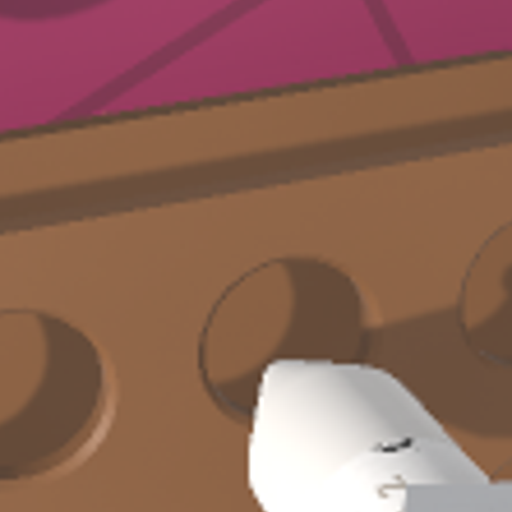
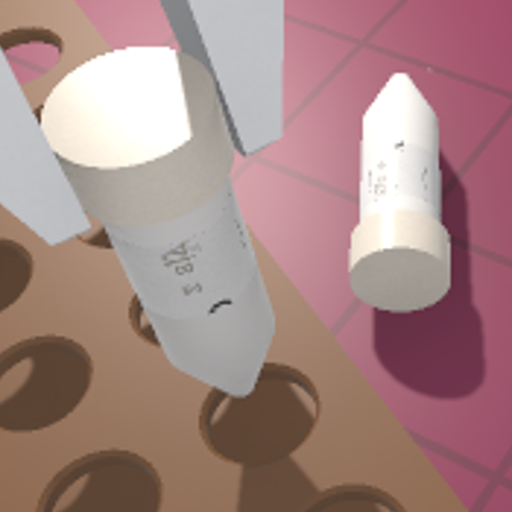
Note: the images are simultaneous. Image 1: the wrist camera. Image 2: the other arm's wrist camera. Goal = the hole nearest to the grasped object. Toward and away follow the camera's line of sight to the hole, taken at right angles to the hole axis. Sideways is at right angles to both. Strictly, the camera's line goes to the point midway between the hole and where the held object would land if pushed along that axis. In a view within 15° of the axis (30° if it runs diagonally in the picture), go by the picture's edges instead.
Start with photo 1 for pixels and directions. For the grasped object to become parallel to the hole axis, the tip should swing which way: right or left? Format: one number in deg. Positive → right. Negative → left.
1
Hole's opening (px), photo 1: [292, 345]
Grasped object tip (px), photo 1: [282, 378]
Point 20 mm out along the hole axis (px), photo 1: [348, 418]
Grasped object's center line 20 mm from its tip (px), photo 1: [342, 457]
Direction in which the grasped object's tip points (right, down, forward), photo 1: [-0.31, -0.39, 0.87]
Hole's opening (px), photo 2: [259, 413]
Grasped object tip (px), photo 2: [241, 385]
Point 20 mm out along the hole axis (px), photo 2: [236, 353]
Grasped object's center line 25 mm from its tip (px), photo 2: [209, 307]
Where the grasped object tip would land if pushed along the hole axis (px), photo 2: [248, 403]
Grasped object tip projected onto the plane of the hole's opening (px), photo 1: [266, 357]
